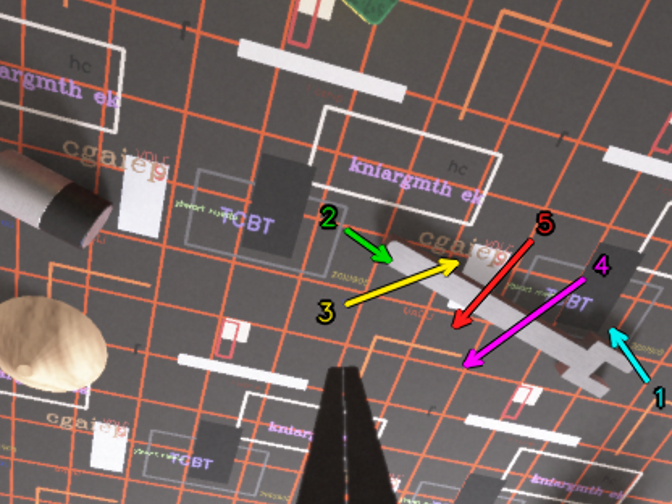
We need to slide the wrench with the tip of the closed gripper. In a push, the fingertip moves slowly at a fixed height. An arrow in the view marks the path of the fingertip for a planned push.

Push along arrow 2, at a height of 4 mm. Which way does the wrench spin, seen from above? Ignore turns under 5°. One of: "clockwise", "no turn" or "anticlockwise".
no turn
